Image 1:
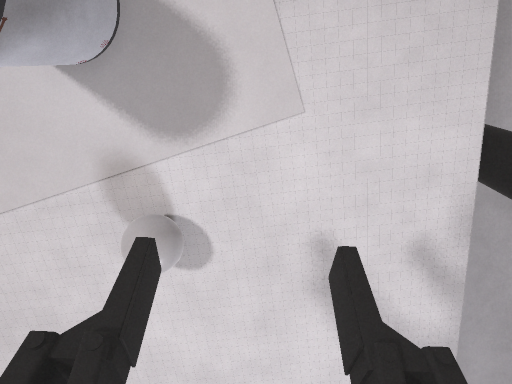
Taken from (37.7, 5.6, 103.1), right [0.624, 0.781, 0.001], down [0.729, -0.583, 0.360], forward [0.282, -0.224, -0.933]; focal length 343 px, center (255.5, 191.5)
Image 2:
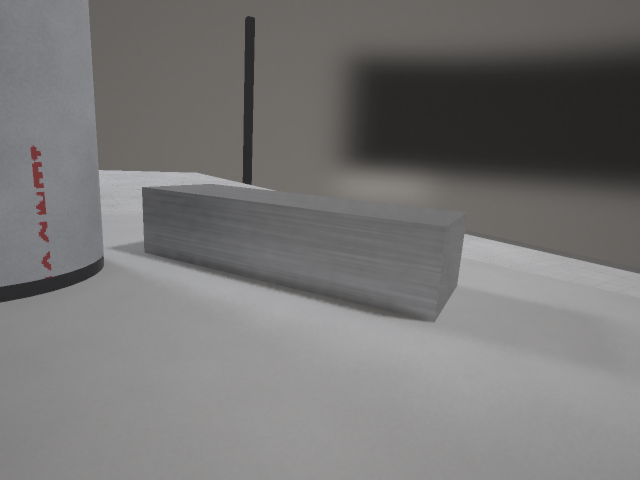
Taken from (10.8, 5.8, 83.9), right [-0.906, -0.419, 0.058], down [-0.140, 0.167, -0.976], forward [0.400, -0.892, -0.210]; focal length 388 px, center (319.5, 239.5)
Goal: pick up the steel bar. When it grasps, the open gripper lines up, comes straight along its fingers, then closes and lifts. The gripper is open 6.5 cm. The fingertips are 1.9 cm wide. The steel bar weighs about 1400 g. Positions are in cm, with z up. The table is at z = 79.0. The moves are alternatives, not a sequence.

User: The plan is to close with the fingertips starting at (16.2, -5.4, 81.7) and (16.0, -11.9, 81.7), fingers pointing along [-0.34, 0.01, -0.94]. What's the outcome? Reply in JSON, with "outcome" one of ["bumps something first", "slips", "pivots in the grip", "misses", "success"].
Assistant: {"outcome": "pivots in the grip"}

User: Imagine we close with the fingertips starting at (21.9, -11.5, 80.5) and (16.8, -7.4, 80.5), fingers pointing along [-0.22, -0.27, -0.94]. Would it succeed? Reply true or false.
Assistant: false

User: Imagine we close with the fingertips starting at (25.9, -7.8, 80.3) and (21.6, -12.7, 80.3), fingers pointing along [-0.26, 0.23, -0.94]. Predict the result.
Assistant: A finger hits the steel bar on the way in.

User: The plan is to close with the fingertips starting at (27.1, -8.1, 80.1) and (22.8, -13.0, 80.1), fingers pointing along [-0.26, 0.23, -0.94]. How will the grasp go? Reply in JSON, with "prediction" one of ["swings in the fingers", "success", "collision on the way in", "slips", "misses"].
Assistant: {"prediction": "slips"}

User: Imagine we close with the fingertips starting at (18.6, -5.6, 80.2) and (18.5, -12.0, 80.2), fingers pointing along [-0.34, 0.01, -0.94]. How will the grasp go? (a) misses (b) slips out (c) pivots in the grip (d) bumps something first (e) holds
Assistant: e
